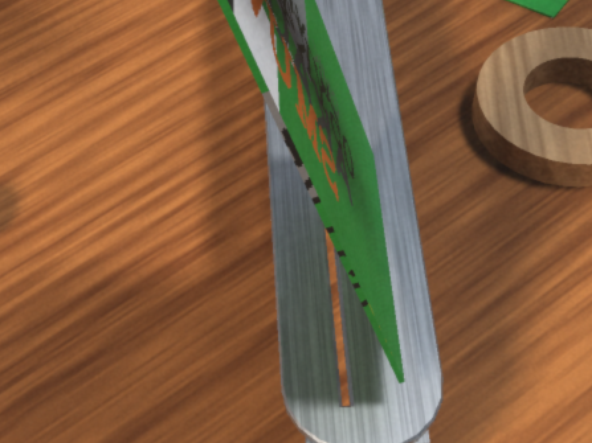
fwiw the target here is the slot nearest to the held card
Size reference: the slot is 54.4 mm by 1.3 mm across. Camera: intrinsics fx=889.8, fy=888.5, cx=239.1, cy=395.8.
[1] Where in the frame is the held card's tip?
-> (385, 258)

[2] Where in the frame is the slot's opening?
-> (333, 270)

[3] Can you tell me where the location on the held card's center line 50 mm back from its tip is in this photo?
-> (285, 17)

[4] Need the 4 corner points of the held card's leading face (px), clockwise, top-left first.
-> (370, 162), (374, 160), (404, 375), (398, 377)

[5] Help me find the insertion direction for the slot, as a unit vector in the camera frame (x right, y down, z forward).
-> [0.07, 0.48, 0.88]

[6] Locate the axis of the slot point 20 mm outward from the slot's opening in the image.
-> (336, 195)

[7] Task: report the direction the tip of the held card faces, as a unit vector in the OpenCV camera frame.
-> [0.39, 0.53, 0.76]

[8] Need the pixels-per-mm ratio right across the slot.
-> 5.6

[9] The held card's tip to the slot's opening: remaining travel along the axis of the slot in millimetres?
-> 3.1 mm

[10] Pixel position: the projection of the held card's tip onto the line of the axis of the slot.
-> (333, 259)

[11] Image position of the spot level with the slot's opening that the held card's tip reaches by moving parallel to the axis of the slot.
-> (384, 269)

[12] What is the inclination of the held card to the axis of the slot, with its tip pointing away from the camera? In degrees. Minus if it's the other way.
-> -3

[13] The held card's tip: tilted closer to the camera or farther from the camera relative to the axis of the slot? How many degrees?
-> Closer, 3°
